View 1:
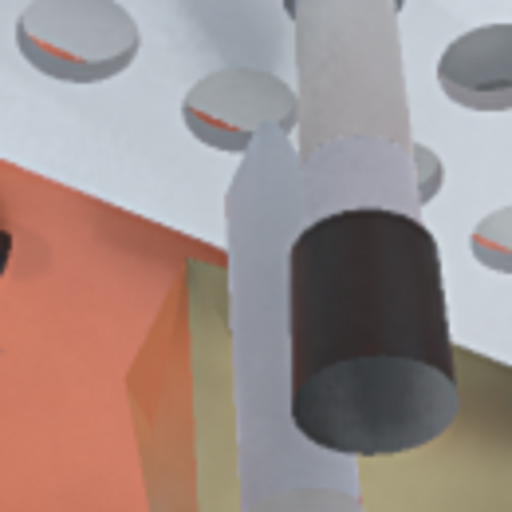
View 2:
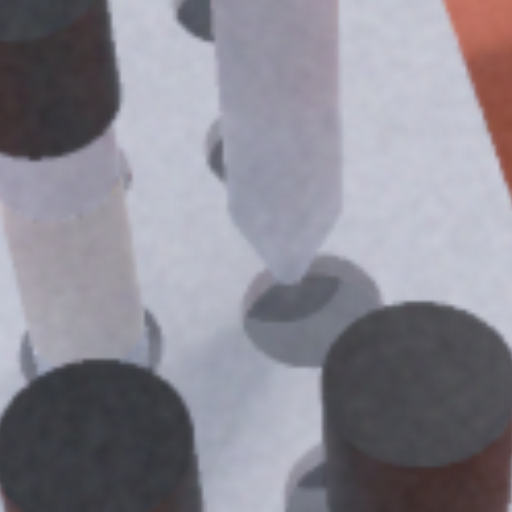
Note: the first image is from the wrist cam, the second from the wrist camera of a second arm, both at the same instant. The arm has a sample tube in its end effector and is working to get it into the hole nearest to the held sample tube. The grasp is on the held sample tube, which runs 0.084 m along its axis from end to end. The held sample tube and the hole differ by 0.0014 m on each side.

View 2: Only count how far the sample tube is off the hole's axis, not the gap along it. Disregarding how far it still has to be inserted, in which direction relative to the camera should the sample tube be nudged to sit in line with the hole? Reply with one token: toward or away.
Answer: toward

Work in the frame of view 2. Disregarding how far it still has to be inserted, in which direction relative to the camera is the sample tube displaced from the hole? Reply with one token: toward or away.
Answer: away

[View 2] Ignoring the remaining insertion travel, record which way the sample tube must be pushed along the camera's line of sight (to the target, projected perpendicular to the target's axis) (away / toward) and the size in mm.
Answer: Toward, 2 mm

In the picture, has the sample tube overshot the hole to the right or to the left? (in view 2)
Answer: It has overshot to the left.

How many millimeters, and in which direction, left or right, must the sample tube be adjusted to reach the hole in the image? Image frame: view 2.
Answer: 2 mm, right

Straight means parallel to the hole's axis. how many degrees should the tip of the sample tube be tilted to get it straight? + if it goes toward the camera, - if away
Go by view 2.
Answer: -6°
